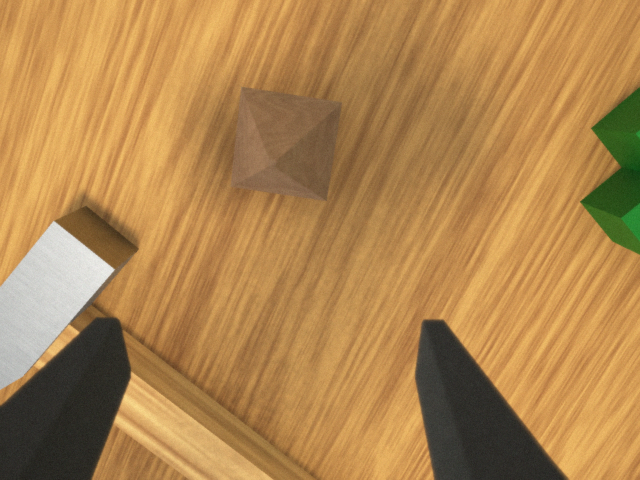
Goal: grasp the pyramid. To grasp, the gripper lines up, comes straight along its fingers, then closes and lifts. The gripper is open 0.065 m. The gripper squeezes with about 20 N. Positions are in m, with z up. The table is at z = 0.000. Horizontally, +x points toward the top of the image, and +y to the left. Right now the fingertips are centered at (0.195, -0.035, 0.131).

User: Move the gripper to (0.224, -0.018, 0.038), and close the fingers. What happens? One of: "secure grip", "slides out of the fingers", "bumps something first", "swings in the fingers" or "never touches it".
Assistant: secure grip

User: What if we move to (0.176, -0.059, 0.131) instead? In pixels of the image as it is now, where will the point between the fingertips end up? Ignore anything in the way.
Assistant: (378, 419)

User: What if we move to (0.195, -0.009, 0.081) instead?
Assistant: (204, 273)

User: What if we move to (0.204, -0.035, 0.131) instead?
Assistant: (271, 307)

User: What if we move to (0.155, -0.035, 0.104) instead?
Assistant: (283, 429)

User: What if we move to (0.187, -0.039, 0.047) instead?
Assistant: (301, 263)

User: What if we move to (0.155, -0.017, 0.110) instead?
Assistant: (217, 440)

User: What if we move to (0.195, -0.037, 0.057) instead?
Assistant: (295, 250)

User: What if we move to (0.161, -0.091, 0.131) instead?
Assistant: (509, 474)
